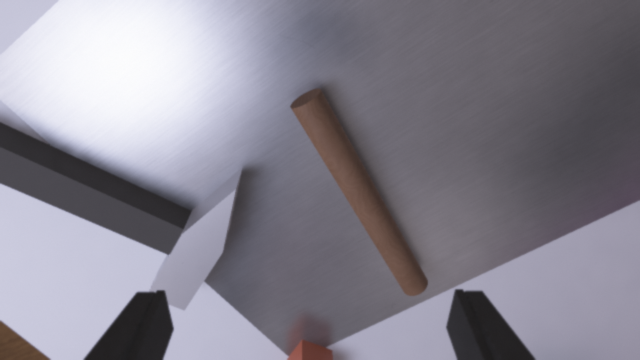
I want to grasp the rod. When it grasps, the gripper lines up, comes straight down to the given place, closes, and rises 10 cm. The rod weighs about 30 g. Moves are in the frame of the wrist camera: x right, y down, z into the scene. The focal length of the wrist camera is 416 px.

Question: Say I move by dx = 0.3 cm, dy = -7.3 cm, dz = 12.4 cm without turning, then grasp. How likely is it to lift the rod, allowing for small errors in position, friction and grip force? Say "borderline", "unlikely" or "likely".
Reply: likely
